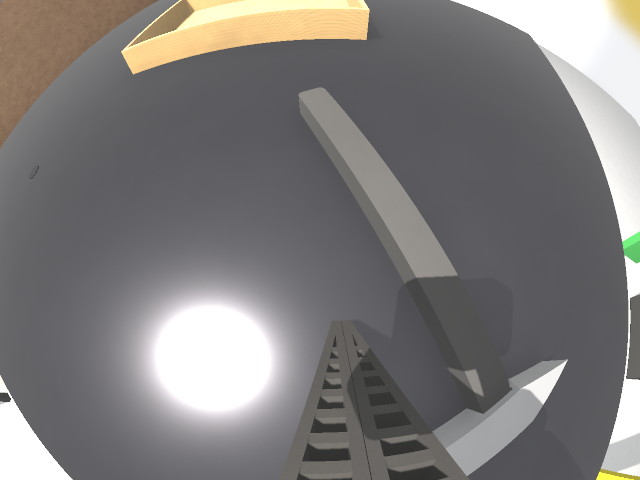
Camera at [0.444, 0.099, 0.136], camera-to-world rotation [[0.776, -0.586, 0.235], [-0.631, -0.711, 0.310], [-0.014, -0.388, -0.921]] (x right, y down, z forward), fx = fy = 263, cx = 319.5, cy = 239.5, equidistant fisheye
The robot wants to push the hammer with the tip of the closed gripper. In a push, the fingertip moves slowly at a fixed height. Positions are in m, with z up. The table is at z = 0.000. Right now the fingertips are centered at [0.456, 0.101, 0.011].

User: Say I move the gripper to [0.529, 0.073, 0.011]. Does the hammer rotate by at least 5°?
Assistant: Yes
